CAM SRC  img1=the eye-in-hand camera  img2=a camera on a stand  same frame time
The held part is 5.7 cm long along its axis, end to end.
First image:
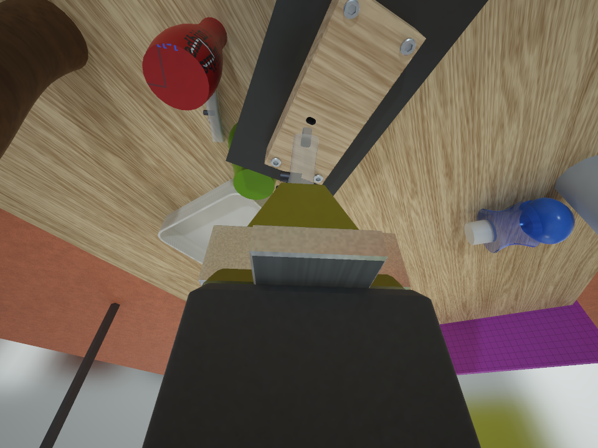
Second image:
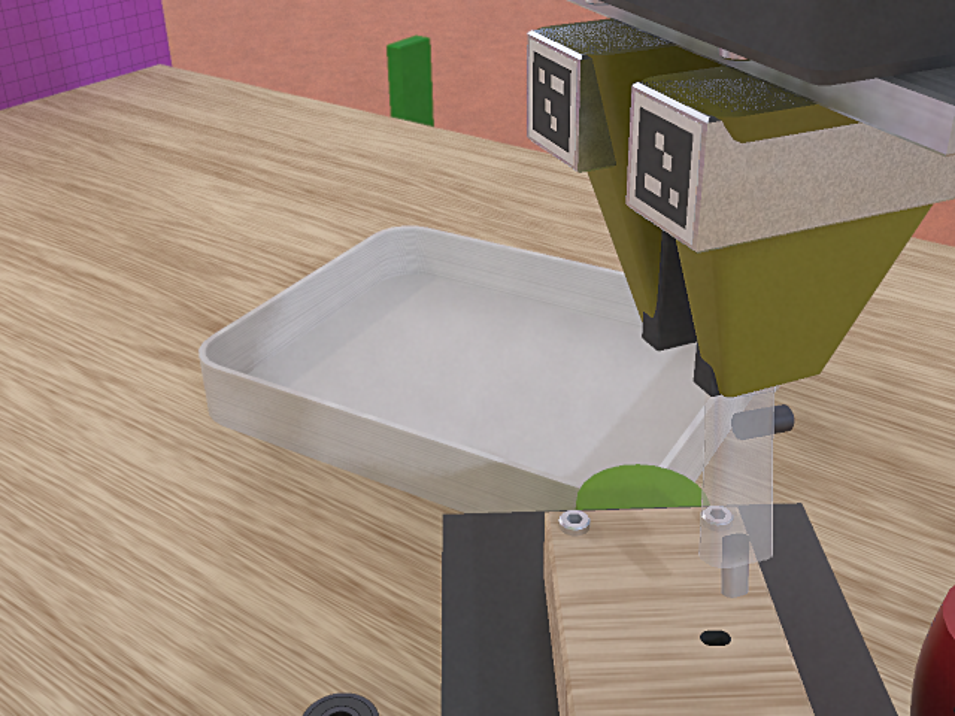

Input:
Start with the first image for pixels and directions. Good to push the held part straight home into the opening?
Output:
Not yet. Swing the held part's rear end 7 degrees to the right and 13 degrees toward the viewer, pivoting on its tip. Roll it 21 degrees clockwise, as seen from its rear end. Move the held part 2 mm to the right and 1 mm away from the viewer. Then guide it straight in.
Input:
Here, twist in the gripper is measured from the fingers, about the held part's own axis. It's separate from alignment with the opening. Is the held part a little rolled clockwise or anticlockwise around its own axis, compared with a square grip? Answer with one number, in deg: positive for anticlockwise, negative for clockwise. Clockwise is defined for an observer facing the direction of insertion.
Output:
-1
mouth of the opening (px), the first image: [310, 120]
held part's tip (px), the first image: [307, 129]
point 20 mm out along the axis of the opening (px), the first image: [312, 142]
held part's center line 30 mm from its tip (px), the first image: [301, 179]
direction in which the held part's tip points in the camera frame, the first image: [0.10, -0.88, 0.46]
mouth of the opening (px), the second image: [715, 638]
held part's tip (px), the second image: [734, 592]
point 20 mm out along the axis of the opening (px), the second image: [726, 549]
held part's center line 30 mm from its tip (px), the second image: [738, 425]
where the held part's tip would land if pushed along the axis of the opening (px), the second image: [728, 637]
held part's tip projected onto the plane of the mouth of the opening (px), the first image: [307, 119]
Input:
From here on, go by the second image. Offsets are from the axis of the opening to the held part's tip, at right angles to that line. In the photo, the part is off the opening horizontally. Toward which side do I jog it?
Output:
The left side
